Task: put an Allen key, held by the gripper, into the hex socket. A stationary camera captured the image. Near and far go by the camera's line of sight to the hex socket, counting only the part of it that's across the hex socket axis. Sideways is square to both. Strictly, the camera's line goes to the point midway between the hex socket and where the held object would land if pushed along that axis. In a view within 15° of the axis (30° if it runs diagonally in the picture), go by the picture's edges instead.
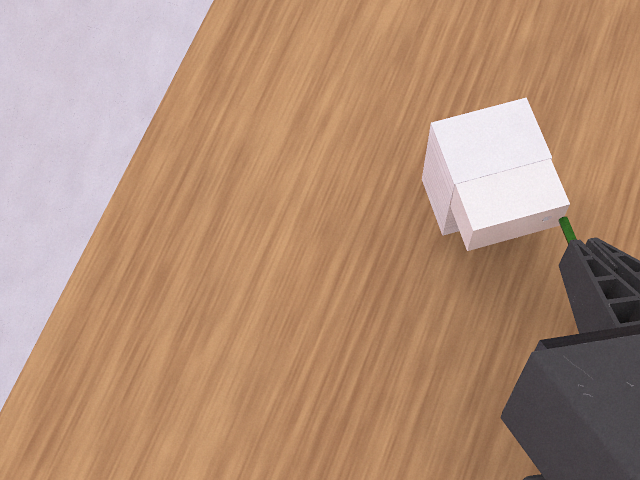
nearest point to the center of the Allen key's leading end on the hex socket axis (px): [548, 222]
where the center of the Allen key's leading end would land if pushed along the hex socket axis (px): [560, 214]
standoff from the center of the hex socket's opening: 2.0 mm
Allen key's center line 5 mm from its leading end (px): [567, 229]
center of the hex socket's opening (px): [546, 218]

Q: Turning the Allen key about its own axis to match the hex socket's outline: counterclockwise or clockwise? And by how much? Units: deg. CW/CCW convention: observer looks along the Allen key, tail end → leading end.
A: Hard to tell from this view: probably between 12.0 degrees counterclockwise and 57.0 degrees counterclockwise. A closer look or another angle would help.
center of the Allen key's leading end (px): [562, 218]
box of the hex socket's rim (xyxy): [541, 215, 552, 221]
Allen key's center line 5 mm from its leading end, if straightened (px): [567, 229]
